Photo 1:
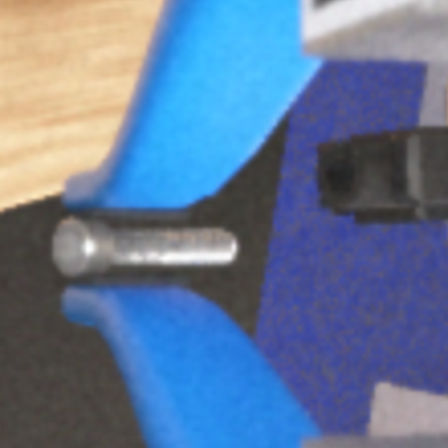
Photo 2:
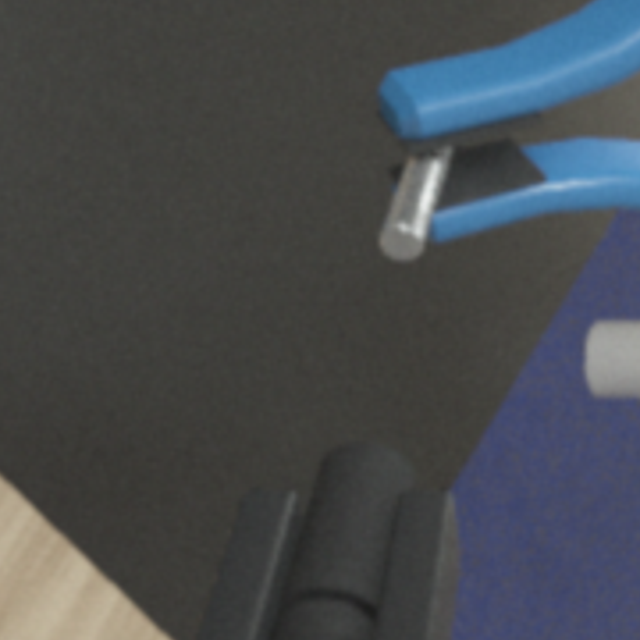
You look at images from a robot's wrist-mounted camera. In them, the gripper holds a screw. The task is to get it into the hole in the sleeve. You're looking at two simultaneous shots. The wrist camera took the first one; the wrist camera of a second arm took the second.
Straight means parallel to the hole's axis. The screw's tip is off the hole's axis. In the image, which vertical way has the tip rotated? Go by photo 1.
Down

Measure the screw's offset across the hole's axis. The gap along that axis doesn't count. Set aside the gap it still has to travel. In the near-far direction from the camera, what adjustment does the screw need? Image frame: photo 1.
Move it farther from the camera.

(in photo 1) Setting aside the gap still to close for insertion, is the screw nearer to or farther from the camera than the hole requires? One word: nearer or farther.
nearer

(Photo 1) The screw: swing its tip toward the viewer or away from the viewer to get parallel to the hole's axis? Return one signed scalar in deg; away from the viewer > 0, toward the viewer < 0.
-1
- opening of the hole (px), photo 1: [338, 175]
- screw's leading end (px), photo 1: [225, 247]
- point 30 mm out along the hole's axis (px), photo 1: [205, 176]
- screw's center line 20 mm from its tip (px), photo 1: [125, 247]
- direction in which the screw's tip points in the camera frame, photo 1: [0.79, 0.00, 0.61]
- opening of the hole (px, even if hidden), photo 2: [368, 473]
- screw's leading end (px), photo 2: [400, 244]
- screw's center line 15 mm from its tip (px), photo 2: [422, 180]
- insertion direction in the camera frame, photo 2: [-0.02, 0.64, -0.77]
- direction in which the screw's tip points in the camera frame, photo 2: [-0.04, 0.61, -0.79]
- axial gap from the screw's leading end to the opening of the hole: 27 mm
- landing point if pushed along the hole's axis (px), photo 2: [357, 398]
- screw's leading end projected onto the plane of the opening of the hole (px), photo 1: [343, 241]
